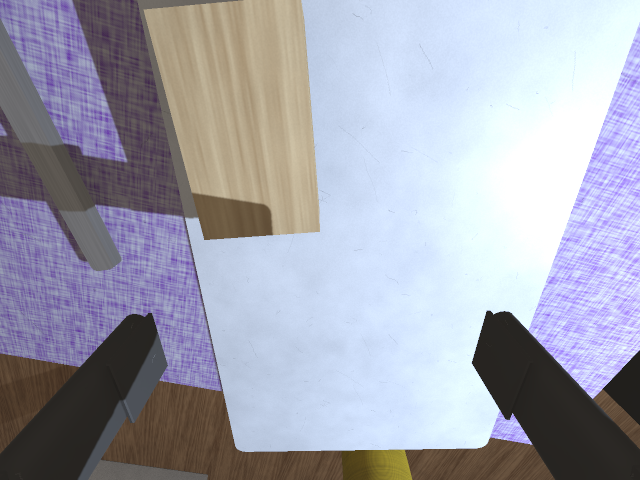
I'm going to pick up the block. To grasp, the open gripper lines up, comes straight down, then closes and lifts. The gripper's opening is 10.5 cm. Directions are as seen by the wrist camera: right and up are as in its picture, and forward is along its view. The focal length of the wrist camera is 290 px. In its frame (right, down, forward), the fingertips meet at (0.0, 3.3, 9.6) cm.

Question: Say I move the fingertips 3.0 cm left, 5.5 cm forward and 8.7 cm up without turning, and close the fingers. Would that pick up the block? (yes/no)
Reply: yes
